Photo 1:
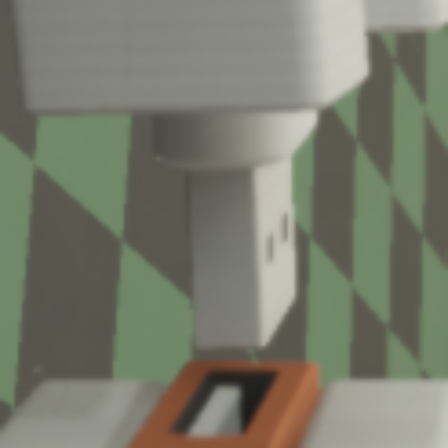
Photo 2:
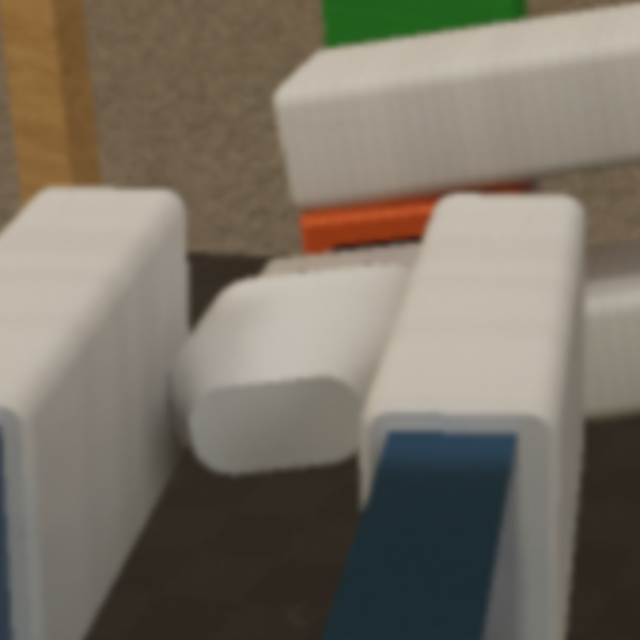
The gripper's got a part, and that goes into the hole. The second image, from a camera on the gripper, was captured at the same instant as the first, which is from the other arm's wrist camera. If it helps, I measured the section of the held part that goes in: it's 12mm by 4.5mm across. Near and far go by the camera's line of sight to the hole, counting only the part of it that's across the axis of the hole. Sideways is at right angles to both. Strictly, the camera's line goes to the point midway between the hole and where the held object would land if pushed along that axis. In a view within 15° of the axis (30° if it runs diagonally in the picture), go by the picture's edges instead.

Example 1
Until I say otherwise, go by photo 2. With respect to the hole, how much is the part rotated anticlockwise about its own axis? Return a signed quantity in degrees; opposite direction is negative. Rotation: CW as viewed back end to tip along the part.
0
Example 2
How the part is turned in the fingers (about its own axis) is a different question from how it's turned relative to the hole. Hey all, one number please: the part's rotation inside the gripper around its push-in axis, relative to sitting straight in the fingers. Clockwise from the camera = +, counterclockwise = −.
-8°
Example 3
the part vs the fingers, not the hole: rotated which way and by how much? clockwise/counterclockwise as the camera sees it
counterclockwise, 8°
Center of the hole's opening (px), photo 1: [226, 400]
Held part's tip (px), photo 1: [247, 322]
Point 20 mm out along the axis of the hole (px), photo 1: [213, 93]
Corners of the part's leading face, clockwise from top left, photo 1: [231, 296], [296, 296], [264, 350], [193, 350]
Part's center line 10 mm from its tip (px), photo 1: [240, 173]
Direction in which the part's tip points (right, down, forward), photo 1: [0.01, 0.97, 0.23]
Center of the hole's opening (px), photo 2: [415, 267]
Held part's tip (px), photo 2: [353, 279]
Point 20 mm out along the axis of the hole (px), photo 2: [379, 350]
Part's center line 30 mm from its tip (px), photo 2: [278, 421]
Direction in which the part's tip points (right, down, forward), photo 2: [0.01, -0.16, 0.99]
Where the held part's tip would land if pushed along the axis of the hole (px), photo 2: [360, 265]
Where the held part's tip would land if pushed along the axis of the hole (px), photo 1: [249, 380]
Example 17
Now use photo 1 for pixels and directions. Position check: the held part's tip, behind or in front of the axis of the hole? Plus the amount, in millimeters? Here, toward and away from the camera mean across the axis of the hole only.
Behind, 4 mm
